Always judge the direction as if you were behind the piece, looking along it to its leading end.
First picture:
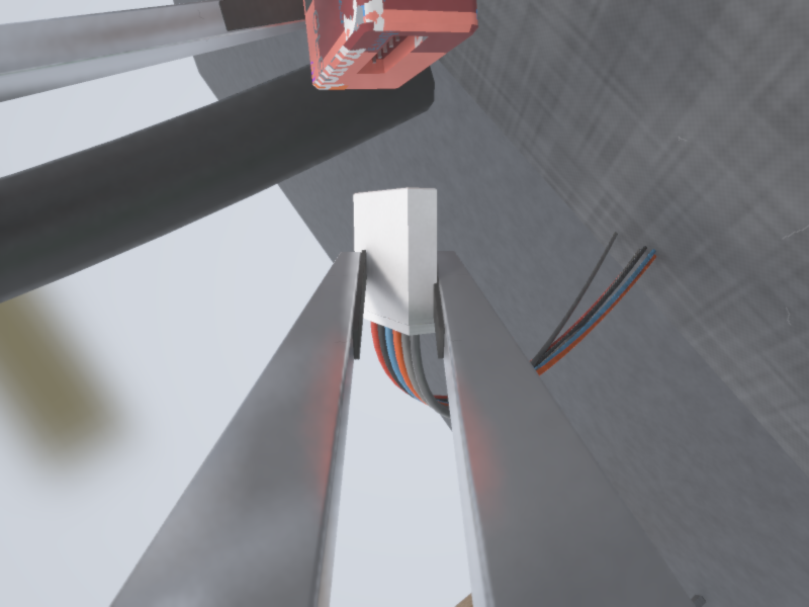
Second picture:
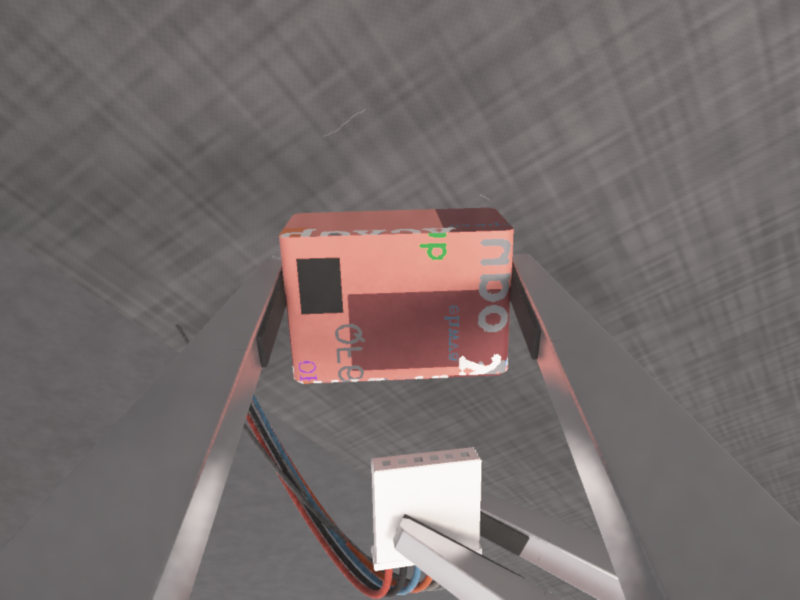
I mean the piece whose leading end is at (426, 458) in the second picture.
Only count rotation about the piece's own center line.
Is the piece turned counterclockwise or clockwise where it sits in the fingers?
Clockwise
